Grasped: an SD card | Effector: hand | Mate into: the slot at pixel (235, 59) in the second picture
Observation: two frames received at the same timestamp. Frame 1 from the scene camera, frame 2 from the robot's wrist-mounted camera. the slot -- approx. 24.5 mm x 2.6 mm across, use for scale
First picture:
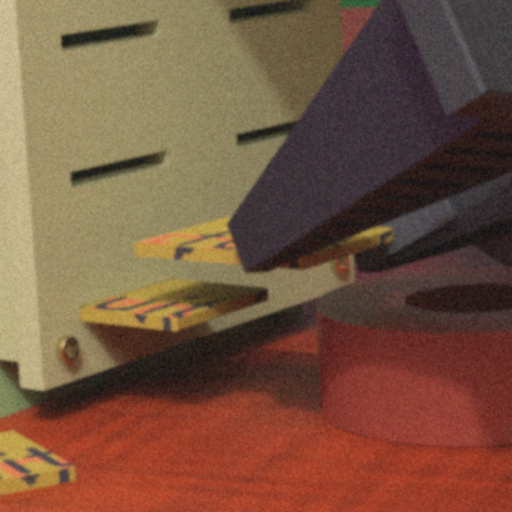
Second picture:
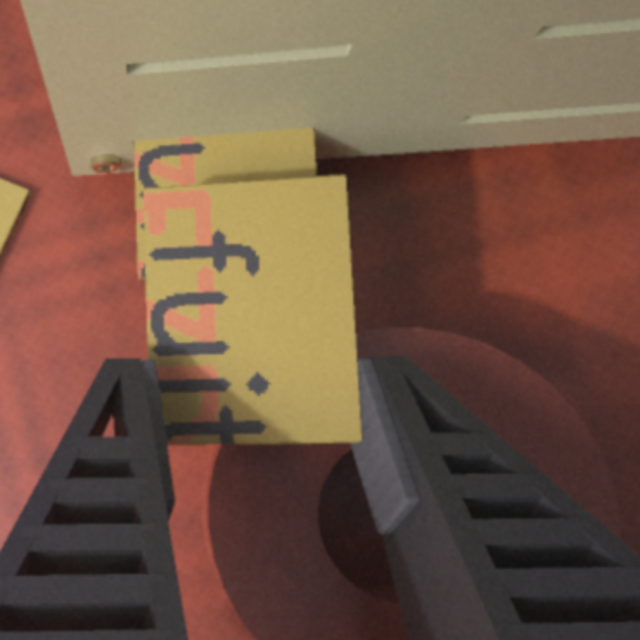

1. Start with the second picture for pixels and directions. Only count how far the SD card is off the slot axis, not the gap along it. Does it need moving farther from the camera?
No.
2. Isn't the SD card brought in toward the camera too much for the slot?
No
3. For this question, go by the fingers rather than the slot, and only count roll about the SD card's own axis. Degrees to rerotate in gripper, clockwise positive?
+11°
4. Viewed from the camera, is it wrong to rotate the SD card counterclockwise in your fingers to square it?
Yes
